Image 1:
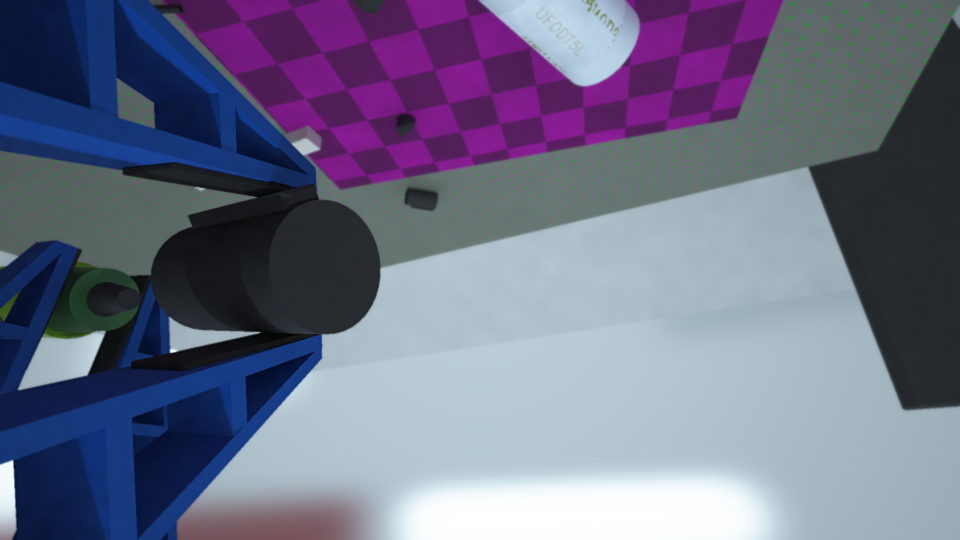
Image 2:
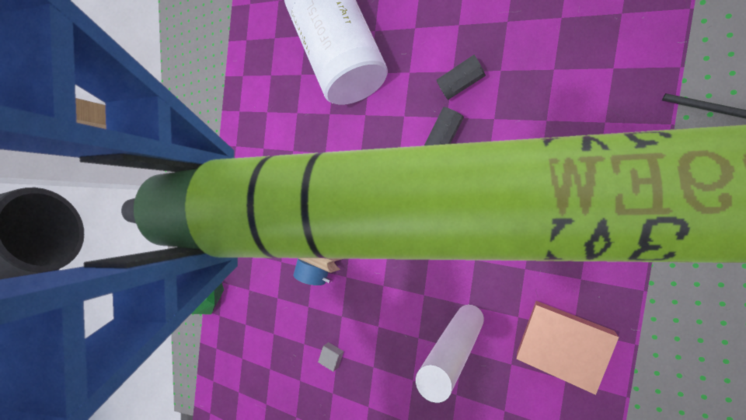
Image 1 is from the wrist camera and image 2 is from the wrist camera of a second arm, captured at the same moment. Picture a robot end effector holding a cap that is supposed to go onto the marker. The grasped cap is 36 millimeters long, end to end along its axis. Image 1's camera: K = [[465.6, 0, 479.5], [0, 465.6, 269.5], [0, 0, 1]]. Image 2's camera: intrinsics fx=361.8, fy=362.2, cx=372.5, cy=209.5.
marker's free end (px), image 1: (129, 299)
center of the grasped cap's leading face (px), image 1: (209, 277)
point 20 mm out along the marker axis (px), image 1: (190, 298)
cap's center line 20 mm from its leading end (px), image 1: (269, 272)
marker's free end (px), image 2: (131, 210)
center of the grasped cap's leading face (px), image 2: (42, 229)
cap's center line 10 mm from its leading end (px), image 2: (9, 237)
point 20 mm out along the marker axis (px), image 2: (58, 212)
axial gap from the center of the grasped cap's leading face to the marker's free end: 29.0 mm
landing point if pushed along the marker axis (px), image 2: (144, 227)
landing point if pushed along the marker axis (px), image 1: (117, 281)
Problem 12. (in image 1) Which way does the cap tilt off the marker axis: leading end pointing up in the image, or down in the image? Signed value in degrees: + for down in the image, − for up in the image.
+1.1
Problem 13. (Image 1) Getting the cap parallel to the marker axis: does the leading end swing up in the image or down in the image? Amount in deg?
1.1° up
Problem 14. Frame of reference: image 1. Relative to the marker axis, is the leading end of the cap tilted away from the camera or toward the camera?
away
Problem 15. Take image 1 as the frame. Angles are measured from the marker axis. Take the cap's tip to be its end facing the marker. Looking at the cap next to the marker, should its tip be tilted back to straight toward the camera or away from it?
Its tip should be tilted back toward the camera.
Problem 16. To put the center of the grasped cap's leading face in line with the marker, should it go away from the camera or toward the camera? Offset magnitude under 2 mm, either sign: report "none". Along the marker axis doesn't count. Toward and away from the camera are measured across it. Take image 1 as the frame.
away
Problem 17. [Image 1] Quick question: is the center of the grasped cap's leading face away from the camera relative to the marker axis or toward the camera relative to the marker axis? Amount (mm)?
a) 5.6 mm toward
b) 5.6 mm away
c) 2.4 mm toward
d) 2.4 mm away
c
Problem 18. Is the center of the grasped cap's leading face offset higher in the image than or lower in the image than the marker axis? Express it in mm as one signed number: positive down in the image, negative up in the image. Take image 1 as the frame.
-3.9
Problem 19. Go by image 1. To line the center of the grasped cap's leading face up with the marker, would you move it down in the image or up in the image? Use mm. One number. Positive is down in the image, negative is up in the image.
+3.9
